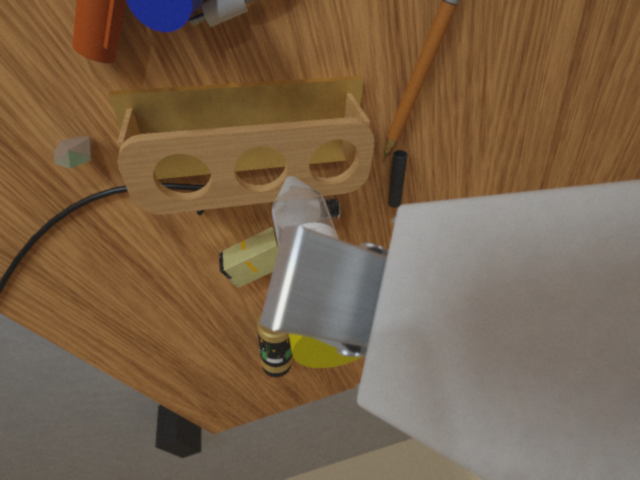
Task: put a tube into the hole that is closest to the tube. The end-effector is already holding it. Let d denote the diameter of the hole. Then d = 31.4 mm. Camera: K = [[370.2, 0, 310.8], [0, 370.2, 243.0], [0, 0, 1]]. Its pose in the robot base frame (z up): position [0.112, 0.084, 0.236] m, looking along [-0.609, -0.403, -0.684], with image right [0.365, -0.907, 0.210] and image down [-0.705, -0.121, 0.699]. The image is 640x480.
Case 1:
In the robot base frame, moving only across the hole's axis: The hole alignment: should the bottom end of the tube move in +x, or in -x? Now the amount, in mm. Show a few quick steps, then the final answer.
Move right ≈ -15.0 mm, along [0.50, -0.87, 0.00]
Move away from the camera ≈ 0.0 mm, along [-0.87, -0.50, 0.00]
x: -15.0 × 0.5 + 0.0 × -0.87 = -7.5 mm
Final answer: -x, 7.5 mm
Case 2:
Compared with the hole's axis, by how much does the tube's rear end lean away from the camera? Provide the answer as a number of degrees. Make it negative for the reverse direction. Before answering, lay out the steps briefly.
Leading end at (291, 181)
30 mm back along its center line: (300, 215)
If it were straight, that would be at (301, 216)
The difference has a component of 0.3 px towards the camera
At about 1.48 px/mm, that's 0.3 / 1.48 = 0.2 mm
Its rear end leans asin(0.2 / 30) = 0° that way
Final answer: 0
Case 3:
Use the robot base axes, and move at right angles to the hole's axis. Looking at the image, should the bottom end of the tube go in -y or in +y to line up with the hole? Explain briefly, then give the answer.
Move right ≈ -15.0 mm, along [0.50, -0.87, 0.00]
Move away from the camera ≈ 0.0 mm, along [-0.87, -0.50, 0.00]
y: -15.0 × -0.87 + 0.0 × -0.5 = 13.0 mm
Final answer: +y
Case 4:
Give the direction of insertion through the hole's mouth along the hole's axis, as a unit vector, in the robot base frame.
[0.00, 0.00, -1.00]
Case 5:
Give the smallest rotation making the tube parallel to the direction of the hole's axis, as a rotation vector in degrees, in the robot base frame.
[1, 0, 0]
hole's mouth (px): (261, 170)
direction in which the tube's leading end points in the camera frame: [-0.20, -0.70, 0.69]
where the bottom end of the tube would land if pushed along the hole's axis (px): (286, 164)
